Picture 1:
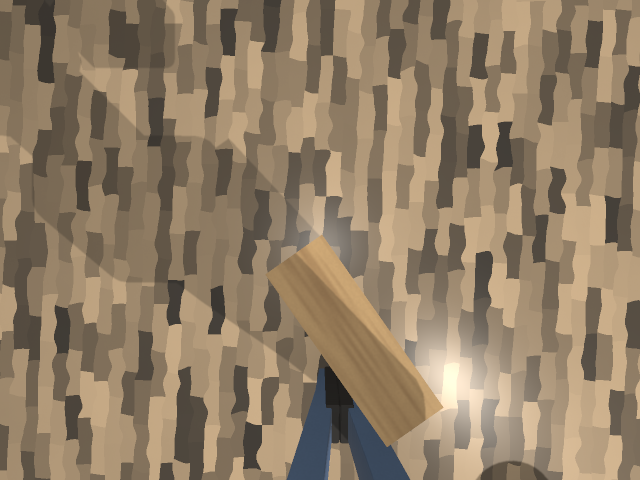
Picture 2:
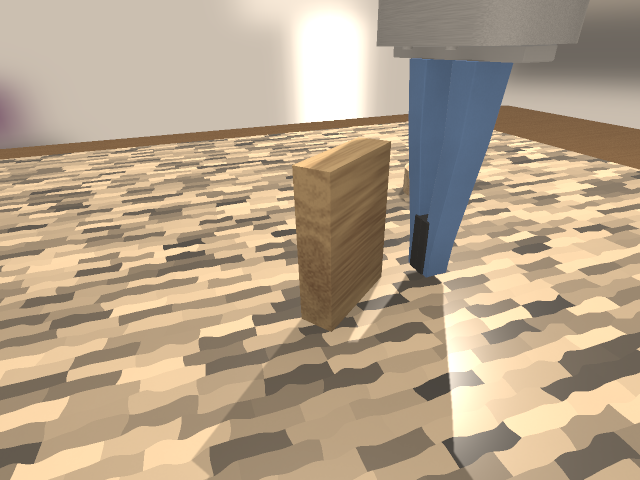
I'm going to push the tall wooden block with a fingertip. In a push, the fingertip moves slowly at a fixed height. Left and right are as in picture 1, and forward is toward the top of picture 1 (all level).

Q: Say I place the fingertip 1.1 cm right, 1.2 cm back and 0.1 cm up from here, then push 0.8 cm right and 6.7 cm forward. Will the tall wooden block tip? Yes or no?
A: No
